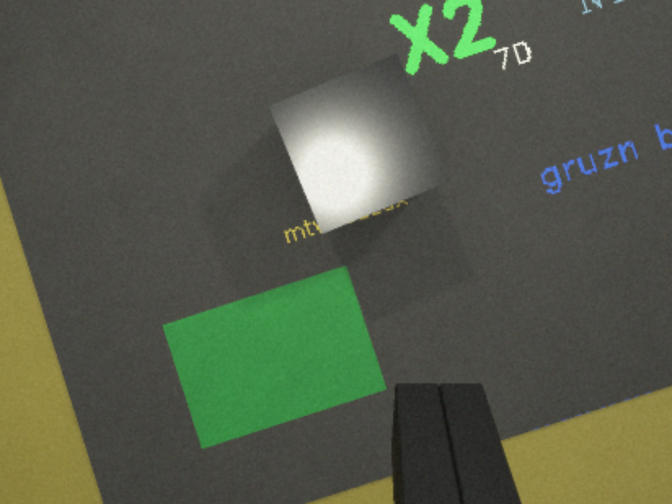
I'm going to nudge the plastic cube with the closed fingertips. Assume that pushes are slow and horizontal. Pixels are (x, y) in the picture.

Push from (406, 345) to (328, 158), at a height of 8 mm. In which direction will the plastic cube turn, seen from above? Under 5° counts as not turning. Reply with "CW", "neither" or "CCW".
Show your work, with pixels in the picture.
In the picture, it goes mostly up.
The center of mass is at (356, 147).
The push's line passes left of the center of mass.
Pushing up, left of the center of mass, turns it clockwise.
Answer: CW
